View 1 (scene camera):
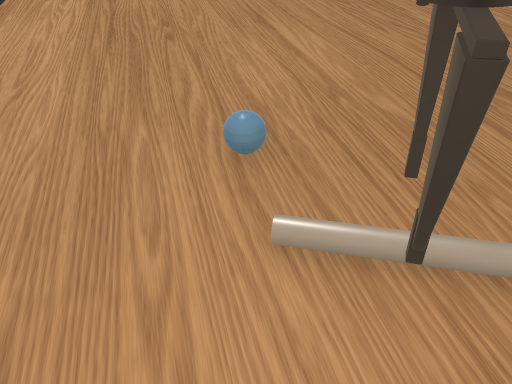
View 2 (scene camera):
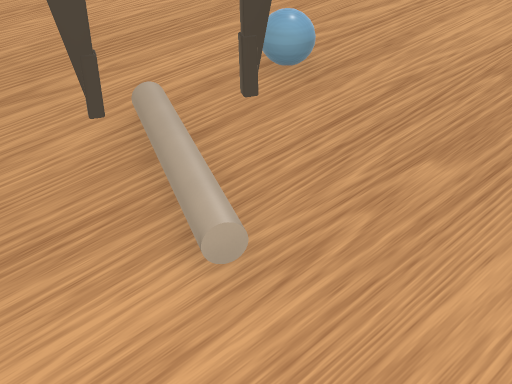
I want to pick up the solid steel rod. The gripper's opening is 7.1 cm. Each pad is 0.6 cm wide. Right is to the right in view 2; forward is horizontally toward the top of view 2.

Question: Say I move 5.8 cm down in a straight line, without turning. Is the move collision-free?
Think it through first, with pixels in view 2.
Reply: Path of the gripper's tip: (174, 104) to (183, 202)
Height above the table: 4.1 cm to -1.8 cm
After 4.2 cm, a finger hits the table at (101, 191).
Answer: No.
